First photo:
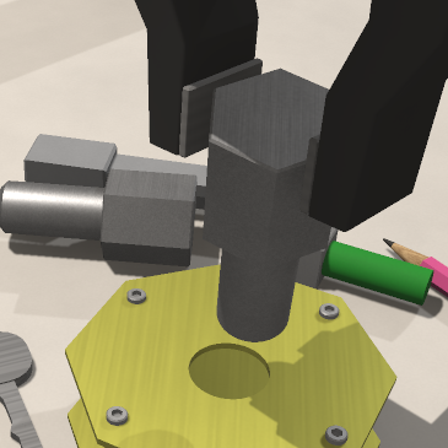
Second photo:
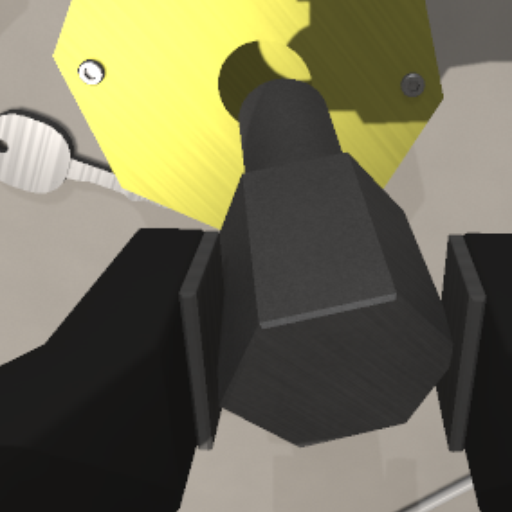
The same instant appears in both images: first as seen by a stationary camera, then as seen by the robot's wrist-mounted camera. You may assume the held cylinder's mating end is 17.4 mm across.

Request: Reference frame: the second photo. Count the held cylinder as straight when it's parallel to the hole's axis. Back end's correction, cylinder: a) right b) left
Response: b

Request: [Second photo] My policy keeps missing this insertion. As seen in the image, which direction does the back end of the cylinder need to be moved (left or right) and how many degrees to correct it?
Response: Left, 9 degrees

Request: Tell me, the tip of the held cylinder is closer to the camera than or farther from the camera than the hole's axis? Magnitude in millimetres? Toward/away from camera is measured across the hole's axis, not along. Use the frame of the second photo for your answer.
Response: Closer, 2 mm

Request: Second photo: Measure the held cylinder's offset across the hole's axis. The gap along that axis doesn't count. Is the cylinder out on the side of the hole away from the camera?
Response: No

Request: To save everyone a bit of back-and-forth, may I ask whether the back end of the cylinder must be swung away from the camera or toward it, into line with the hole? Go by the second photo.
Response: Toward

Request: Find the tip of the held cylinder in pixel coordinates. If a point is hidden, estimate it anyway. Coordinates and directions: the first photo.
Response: (252, 318)

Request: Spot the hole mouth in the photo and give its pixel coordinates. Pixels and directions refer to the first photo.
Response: (229, 370)

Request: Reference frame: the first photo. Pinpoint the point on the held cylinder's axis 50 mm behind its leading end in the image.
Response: (272, 168)

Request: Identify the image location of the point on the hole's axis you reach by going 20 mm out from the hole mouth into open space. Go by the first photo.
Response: (235, 310)

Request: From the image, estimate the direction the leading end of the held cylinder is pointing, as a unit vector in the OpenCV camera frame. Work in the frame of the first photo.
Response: [0.02, 0.61, 0.79]

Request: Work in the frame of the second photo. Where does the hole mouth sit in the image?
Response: (265, 87)

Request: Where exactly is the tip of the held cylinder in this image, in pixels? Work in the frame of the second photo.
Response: (283, 114)

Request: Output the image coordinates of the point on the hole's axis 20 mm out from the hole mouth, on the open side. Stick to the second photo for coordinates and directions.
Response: (260, 120)

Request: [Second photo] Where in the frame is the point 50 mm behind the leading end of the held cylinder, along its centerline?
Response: (324, 298)

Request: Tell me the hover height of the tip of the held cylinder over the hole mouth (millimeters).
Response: 20 mm

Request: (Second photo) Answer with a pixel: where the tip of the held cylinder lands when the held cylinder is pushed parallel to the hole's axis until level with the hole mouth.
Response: (284, 83)

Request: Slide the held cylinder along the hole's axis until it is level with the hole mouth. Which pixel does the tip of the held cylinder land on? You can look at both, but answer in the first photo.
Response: (244, 376)
